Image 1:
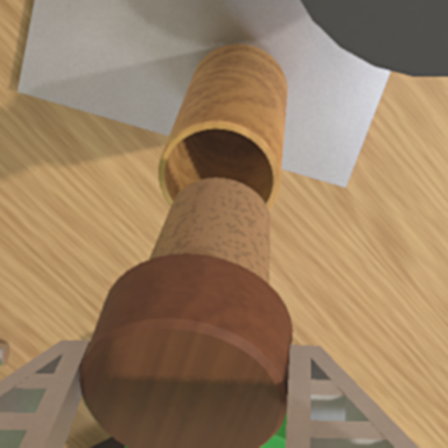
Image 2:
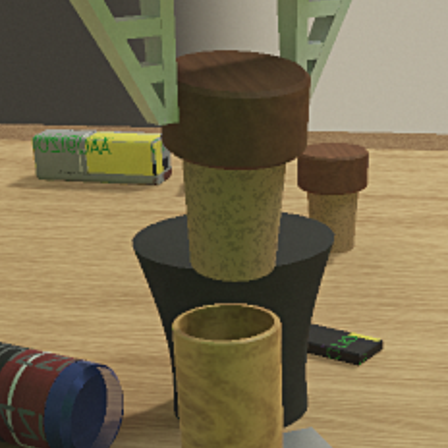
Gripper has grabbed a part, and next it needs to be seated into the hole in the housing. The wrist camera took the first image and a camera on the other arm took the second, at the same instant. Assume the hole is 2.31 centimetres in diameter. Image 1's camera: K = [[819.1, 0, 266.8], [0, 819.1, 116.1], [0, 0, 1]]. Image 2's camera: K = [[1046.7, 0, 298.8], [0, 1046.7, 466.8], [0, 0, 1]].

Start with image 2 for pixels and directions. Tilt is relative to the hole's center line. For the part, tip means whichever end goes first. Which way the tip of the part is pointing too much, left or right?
It points too much to the left.
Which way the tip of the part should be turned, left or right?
It should be turned to the right.
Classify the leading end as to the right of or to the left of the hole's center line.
right
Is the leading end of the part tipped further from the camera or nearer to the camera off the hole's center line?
further
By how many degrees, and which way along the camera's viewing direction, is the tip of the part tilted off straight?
7.2° away from the camera
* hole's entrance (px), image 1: (218, 178)
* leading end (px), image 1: (220, 219)
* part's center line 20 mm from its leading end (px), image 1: (205, 291)
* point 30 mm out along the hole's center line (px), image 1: (200, 257)
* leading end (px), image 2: (232, 262)
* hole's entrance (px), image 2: (226, 322)
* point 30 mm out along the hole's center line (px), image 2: (220, 197)
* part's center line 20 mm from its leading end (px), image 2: (234, 179)
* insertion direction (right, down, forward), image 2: [0.01, 0.87, 0.49]
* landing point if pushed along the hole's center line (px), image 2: (235, 321)
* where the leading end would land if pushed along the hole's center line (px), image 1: (227, 184)
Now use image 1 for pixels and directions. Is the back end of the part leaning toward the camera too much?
No
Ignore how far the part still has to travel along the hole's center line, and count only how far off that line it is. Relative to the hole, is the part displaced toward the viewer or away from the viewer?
Away from the viewer
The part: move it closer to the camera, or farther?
Closer
